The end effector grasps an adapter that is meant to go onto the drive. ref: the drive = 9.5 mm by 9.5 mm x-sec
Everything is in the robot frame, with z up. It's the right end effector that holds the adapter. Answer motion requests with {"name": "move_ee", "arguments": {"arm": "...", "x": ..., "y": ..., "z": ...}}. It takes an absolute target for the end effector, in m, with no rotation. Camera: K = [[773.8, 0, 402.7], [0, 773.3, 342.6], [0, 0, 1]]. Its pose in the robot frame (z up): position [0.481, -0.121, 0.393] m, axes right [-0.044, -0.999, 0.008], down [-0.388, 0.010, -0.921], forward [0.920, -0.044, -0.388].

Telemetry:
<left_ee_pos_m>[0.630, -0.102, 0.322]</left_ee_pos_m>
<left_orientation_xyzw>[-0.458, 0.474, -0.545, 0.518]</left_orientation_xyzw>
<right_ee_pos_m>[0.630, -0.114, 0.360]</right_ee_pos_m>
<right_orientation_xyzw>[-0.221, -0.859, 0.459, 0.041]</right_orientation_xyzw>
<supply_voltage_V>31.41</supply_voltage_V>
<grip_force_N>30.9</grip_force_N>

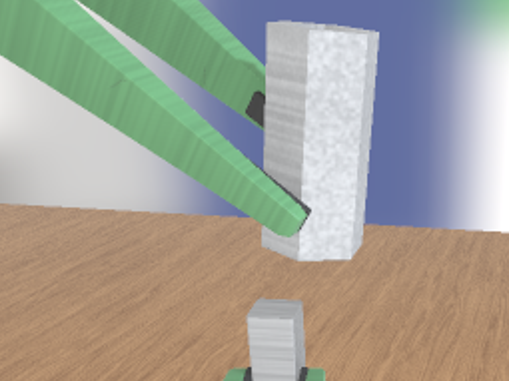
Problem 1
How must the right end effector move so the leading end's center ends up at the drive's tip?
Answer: {"name": "move_ee", "arguments": {"arm": "right", "x": 0.629, "y": -0.106, "z": 0.347}}
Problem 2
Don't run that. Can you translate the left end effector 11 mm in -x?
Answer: {"name": "move_ee", "arguments": {"arm": "left", "x": 0.619, "y": -0.102, "z": 0.322}}
